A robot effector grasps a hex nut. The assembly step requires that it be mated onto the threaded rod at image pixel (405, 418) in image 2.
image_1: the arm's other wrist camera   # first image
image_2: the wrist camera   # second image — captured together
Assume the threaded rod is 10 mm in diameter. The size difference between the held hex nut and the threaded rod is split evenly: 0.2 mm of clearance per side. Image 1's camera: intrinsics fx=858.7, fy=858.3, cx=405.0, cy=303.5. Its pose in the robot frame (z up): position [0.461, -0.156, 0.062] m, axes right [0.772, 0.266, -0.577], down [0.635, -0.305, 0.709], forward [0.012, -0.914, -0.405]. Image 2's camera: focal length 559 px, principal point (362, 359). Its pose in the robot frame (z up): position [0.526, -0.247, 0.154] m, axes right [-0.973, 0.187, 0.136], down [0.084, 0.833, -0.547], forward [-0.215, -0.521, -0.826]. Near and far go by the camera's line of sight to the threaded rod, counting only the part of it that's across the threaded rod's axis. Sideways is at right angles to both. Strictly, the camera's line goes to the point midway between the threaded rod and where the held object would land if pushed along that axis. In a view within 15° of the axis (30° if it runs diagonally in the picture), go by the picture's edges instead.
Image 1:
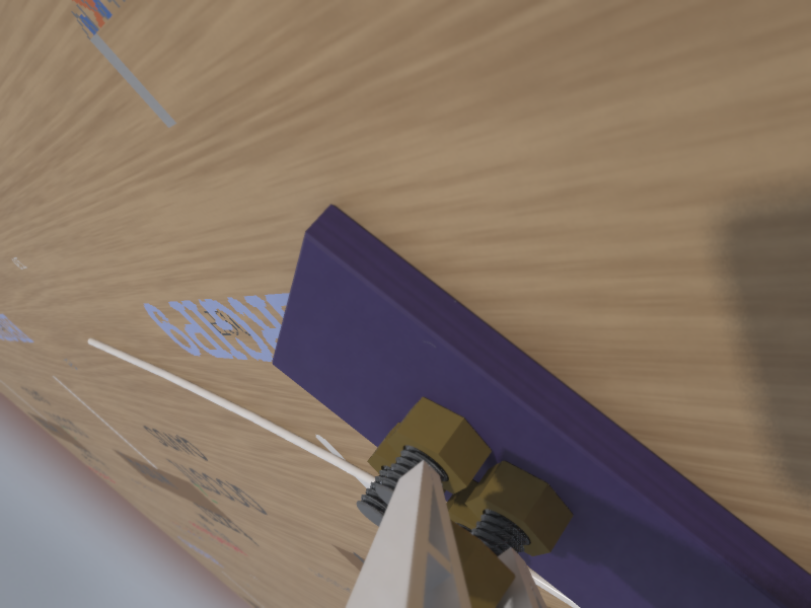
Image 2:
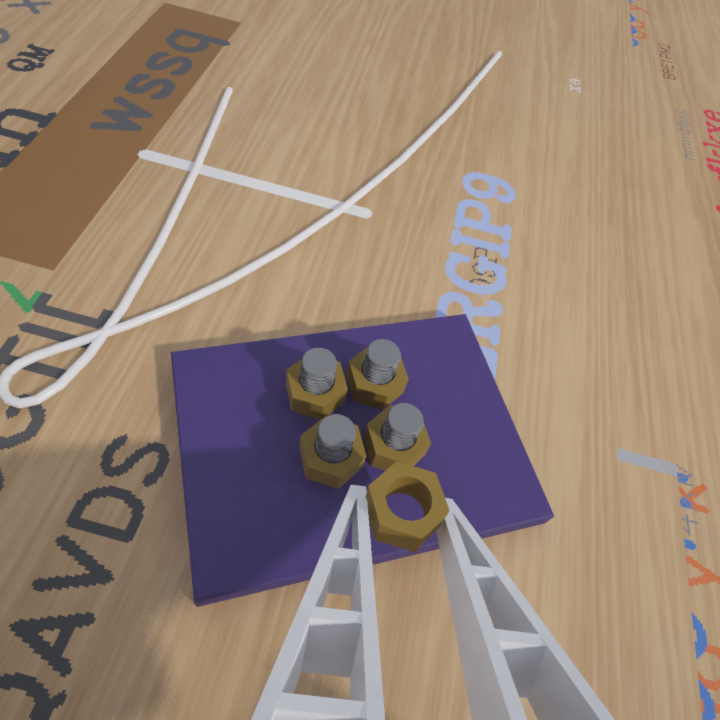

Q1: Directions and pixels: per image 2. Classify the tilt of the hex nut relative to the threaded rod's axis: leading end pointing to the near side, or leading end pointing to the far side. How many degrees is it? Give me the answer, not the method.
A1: 5 degrees to the near side
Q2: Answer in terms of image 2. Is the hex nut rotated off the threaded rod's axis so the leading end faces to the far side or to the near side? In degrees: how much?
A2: 5 degrees to the near side
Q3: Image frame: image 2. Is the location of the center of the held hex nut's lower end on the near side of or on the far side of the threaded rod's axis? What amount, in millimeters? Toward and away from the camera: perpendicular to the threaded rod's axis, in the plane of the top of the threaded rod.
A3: 25.3 mm to the near side
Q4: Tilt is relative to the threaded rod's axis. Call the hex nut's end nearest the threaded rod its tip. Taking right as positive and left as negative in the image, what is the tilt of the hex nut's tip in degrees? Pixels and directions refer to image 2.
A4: 3°
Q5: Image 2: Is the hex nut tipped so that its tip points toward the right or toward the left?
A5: Its tip points toward the right.
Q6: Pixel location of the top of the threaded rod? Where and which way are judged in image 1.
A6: (396, 504)
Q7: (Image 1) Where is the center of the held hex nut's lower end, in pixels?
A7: (466, 540)
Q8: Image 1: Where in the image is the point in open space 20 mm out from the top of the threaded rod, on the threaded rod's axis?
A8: (327, 598)
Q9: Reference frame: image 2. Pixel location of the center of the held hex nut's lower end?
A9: (402, 514)
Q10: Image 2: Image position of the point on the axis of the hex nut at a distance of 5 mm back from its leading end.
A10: (406, 504)
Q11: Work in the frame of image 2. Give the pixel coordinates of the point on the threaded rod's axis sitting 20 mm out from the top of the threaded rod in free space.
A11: (422, 378)
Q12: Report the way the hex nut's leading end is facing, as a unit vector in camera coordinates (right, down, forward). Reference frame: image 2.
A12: [-0.12, 0.63, 0.77]
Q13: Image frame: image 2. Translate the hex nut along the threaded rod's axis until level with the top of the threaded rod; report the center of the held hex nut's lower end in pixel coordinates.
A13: (399, 519)
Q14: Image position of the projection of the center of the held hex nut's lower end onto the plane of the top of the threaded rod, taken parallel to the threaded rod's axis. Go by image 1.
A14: (479, 521)
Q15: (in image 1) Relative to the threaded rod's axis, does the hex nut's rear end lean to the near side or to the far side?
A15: far side
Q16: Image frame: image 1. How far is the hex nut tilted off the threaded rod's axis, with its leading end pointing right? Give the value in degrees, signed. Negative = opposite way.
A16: 1
